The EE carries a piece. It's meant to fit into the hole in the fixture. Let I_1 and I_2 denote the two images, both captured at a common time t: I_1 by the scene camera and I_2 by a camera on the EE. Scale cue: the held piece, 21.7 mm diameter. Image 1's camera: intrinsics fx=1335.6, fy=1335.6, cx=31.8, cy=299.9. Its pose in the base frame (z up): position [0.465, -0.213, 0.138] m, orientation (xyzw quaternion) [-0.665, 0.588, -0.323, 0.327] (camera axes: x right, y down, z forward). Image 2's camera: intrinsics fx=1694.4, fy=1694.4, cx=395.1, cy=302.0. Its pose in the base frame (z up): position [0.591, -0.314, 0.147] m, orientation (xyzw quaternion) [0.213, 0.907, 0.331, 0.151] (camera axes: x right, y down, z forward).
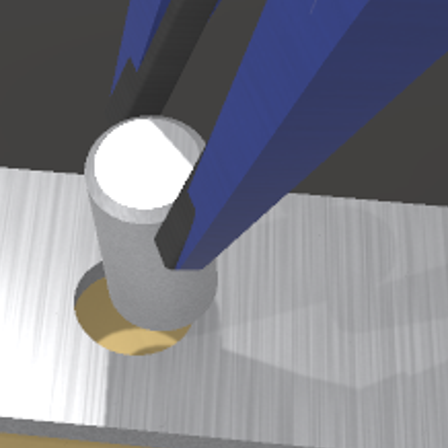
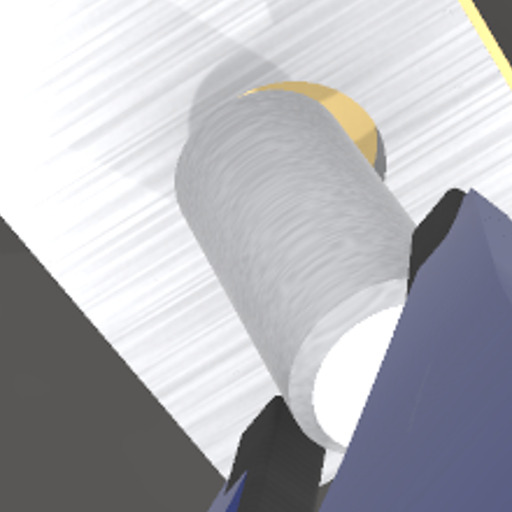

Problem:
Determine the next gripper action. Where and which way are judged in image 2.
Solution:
Swing the piece's back end 10 deg left and 5 deg to the near side, pivoting on its tip. Move the piece 3 mm right and 4 mm to the far side. Then guide it straight in.
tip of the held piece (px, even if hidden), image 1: (163, 286)
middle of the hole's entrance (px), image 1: (134, 303)
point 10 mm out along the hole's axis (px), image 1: (137, 275)
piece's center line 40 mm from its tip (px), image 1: (149, 180)
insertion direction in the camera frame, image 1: [-0.01, 0.56, 0.83]
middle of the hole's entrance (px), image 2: (289, 172)
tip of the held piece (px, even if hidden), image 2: (257, 164)
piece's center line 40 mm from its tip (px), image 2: (376, 347)
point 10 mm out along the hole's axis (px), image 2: (300, 210)
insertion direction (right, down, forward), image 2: [-0.18, -0.52, 0.83]
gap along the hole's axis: 4 mm
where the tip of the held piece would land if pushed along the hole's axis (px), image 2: (253, 148)
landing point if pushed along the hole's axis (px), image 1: (161, 298)
